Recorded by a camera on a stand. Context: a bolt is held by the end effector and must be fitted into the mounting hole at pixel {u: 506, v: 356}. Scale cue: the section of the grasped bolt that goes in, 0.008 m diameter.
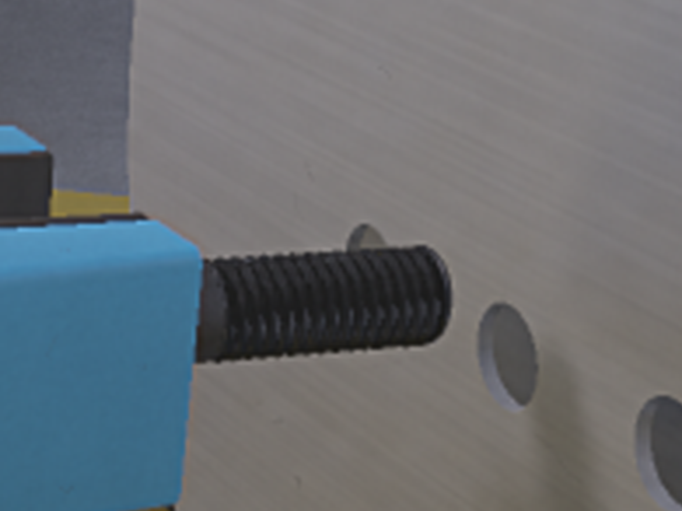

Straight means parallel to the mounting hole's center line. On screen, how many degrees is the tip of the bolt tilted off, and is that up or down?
5.3°, down

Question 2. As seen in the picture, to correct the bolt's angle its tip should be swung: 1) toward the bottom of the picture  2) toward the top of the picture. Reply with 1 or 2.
2

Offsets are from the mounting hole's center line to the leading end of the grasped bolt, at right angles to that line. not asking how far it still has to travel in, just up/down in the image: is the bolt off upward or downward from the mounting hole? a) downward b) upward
b

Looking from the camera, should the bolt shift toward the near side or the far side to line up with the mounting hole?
Far side

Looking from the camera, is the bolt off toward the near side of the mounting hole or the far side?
Near side

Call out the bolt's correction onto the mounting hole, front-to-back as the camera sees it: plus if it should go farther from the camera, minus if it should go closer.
+7 mm
